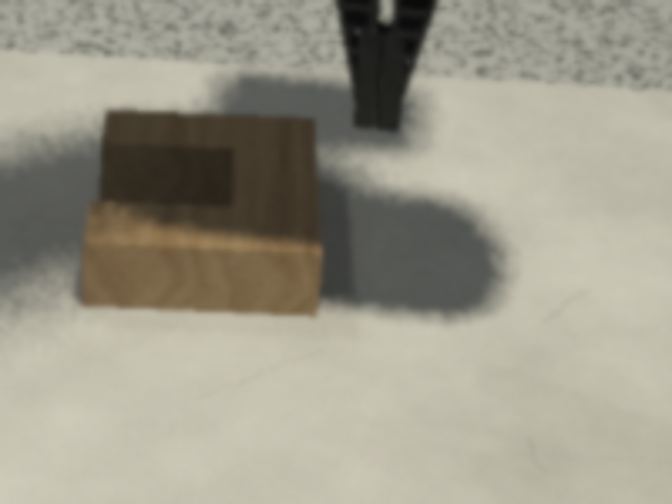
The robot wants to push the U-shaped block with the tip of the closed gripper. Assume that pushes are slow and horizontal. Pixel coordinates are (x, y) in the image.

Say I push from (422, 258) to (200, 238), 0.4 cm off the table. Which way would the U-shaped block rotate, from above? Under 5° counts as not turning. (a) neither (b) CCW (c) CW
c
